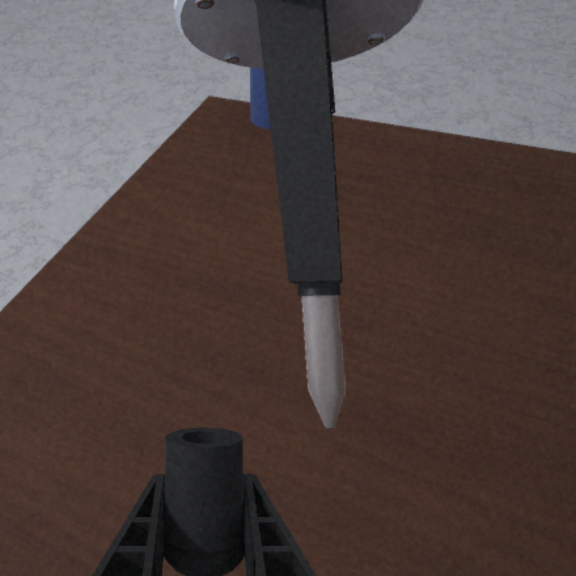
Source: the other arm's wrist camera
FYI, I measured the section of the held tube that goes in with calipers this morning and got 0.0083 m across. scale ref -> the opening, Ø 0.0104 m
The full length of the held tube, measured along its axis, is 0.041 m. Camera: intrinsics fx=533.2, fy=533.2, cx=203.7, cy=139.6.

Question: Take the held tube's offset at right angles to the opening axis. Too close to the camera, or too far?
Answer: Too close.
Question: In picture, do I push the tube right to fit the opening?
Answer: No
